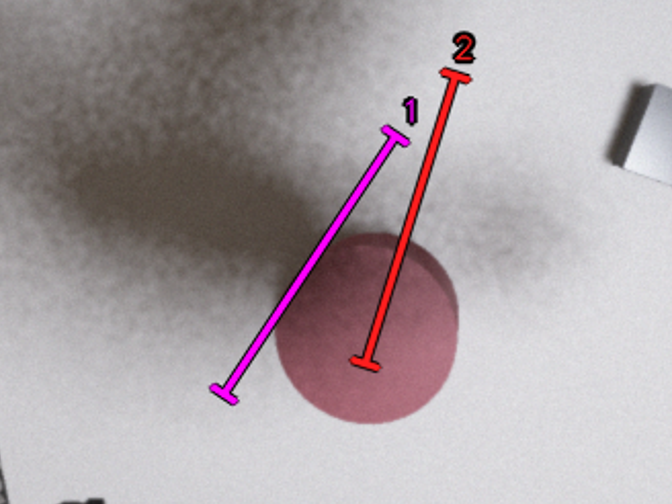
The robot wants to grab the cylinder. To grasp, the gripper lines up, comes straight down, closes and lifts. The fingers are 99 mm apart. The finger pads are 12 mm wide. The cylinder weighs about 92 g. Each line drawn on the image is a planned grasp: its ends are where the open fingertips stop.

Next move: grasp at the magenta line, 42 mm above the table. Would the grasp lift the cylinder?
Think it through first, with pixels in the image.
Open fingertips: [223, 394] and [395, 135]
Way in: clear.
Between the pads: nothing. They close 6 mm short of it.
Answer: No.
